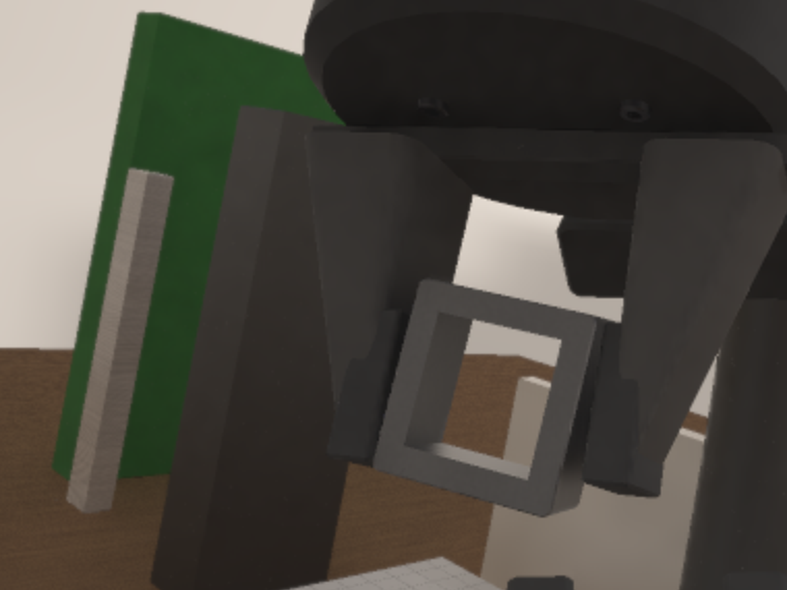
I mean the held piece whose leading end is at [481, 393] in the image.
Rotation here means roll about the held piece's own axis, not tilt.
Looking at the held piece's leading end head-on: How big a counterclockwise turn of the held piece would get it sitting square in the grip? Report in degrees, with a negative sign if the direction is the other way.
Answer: +9
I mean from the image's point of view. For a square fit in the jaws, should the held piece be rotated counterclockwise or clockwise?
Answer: Counterclockwise
